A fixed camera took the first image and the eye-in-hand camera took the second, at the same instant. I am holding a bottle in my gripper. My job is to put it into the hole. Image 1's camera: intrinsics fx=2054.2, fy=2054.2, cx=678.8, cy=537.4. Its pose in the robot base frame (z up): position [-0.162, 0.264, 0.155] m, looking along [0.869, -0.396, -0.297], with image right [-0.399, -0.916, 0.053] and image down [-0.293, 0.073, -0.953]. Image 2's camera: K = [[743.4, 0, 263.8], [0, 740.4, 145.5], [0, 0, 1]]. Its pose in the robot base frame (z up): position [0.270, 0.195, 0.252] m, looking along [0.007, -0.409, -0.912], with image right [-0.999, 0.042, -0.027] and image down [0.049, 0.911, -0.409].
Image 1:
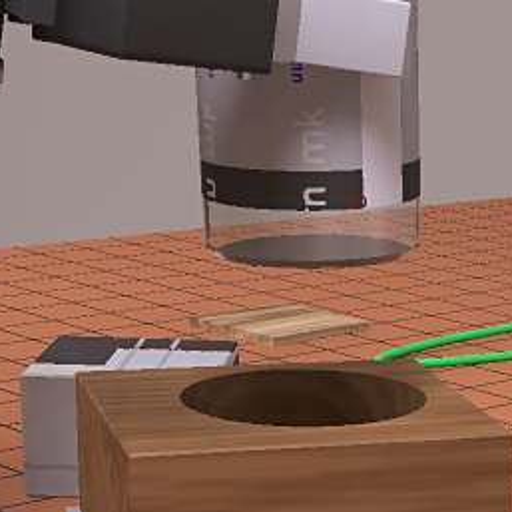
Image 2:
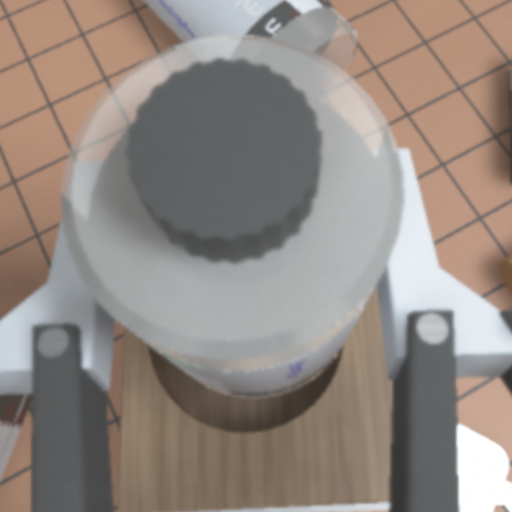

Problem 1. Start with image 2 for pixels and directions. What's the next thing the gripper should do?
Shift the bottle 3.8 mm left. Then push it straight in.
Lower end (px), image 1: [314, 250]
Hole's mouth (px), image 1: [304, 396]
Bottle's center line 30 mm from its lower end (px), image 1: [309, 110]
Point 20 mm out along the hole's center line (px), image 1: [304, 308]
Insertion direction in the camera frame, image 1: [-0.05, 0.95, 0.30]
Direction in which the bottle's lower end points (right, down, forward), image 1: [-0.02, 0.95, 0.31]
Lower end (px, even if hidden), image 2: [255, 295]
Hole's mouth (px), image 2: [245, 327]
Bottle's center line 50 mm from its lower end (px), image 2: [243, 240]
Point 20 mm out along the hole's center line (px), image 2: [241, 313]
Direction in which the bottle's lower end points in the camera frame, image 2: [0.03, 0.38, 0.93]
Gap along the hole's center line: 33.4 mm
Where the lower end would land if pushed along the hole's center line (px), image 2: [259, 322]
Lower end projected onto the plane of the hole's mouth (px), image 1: [314, 400]
